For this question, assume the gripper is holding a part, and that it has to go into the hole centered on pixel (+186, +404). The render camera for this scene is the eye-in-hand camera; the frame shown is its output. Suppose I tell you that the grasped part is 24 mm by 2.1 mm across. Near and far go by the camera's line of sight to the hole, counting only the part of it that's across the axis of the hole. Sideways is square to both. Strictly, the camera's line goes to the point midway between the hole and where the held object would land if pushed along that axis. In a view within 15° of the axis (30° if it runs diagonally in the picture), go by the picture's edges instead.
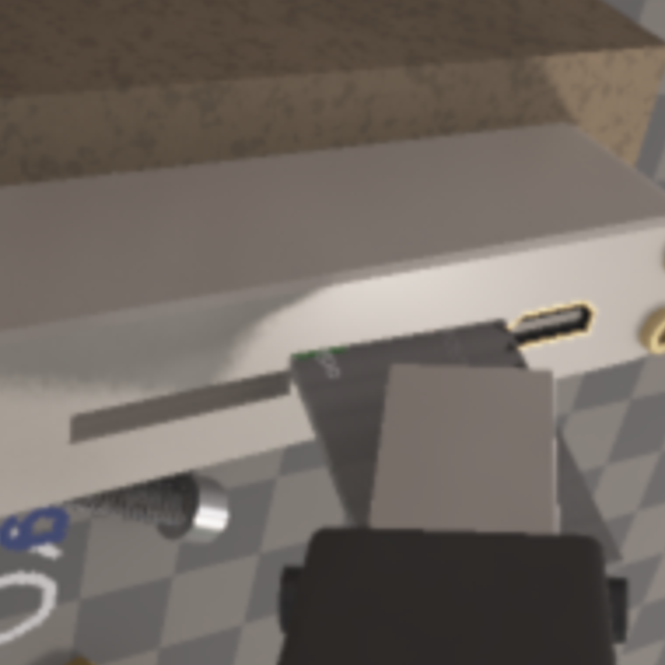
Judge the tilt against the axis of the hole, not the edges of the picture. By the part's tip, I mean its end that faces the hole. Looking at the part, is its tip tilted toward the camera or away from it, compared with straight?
toward
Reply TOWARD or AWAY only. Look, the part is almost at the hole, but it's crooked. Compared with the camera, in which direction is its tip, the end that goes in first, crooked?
TOWARD
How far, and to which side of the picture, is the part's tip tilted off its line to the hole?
17.9° to the right
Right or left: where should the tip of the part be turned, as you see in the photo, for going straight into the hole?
left
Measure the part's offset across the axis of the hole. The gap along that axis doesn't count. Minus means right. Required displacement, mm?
20.6 mm
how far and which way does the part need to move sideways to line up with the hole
20.6 mm left
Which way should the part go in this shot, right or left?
It should go left.
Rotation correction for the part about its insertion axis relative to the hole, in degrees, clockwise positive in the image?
+10.1
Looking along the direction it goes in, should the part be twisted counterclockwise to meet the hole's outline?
No.
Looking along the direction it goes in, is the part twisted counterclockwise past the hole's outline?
Yes.
